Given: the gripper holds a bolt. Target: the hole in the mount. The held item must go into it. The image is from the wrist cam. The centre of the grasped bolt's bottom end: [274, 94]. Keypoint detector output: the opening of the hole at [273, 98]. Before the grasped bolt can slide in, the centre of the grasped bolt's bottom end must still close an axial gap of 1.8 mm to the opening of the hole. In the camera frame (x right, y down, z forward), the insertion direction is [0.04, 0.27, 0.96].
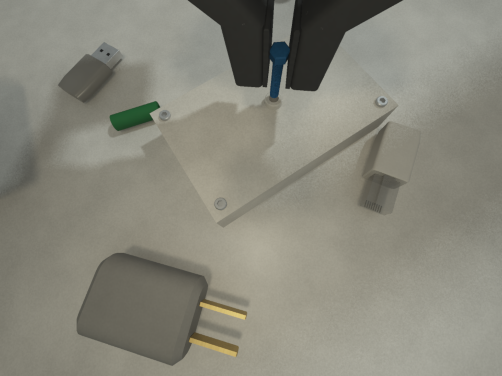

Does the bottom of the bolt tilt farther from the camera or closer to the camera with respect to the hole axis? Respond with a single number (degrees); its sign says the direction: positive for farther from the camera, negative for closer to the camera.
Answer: 7

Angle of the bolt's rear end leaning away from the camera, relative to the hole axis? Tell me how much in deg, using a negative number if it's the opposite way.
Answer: -7

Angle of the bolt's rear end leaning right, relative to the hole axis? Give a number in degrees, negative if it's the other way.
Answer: 1
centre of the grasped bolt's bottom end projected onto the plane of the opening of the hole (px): [273, 97]
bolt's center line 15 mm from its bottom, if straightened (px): [276, 68]
